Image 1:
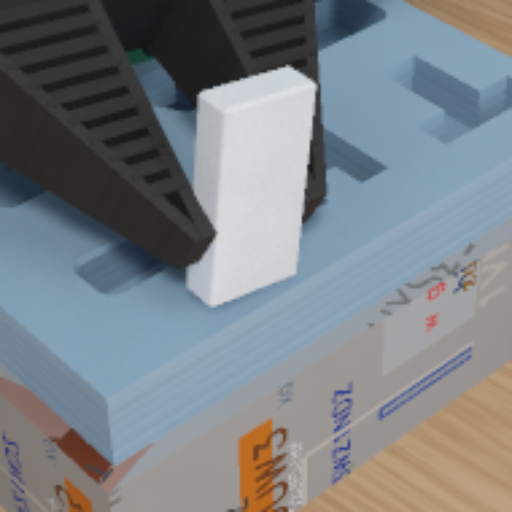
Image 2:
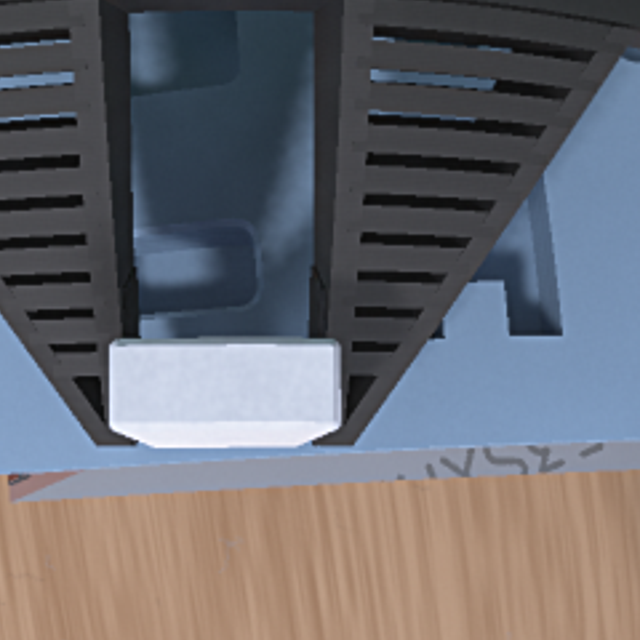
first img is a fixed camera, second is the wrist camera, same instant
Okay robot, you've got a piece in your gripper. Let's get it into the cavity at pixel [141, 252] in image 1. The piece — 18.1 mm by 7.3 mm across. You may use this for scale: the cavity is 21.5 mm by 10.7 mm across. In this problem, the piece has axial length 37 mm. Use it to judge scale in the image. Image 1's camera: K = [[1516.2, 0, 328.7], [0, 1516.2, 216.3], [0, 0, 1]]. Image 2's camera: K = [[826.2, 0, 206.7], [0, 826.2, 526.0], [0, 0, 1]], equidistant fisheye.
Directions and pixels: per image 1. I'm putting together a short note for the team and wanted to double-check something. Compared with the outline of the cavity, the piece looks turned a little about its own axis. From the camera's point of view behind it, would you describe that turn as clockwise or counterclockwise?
Clockwise
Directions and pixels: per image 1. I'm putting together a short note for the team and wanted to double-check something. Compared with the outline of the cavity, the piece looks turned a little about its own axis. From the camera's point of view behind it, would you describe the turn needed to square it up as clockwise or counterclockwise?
Counterclockwise
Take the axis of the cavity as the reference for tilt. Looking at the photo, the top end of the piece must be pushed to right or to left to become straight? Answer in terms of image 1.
left
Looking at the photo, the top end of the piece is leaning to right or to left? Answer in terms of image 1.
right
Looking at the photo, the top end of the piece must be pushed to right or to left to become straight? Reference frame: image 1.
left
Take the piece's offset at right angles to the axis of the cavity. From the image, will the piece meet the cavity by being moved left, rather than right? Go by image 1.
Yes
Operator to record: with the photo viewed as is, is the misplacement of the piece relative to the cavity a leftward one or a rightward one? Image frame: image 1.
Rightward
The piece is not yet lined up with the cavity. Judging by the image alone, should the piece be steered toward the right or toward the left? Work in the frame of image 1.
Toward the left
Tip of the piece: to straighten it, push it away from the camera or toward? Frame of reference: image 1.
Away
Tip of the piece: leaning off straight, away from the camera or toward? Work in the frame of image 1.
Toward
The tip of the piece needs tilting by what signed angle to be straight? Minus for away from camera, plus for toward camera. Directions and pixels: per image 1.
-5°
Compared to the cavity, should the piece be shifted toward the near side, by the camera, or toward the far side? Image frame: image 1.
Toward the far side, 12.1 mm.
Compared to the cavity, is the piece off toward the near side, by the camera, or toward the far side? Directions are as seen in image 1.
Toward the near side, 12.1 mm.
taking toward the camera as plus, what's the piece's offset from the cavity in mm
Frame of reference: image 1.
+12.1 mm
